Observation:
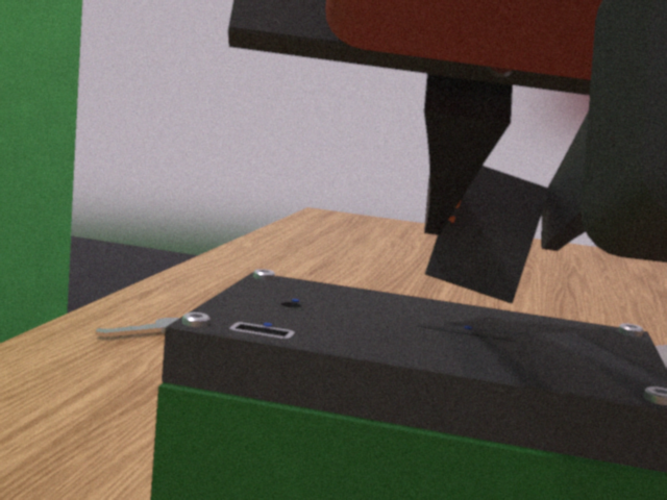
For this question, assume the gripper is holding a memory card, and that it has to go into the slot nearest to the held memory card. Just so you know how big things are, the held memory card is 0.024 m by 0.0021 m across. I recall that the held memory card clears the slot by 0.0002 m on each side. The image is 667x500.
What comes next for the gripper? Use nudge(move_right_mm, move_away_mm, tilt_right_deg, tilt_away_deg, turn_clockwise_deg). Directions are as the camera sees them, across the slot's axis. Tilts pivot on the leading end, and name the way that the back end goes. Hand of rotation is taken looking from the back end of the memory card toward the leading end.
nudge(1.2, -5.8, -10, -16, 12)
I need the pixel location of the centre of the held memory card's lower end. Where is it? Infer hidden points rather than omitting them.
[468, 289]
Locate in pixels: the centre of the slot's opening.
[467, 332]
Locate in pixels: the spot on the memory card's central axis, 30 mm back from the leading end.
[503, 181]
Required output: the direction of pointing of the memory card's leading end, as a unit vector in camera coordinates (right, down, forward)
[-0.32, 0.95, -0.05]
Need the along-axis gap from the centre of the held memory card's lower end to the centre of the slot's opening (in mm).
10.1 mm
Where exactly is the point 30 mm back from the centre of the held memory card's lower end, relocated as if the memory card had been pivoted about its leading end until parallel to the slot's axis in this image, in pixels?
[483, 175]
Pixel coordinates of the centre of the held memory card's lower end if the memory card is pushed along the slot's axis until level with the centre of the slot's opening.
[463, 326]
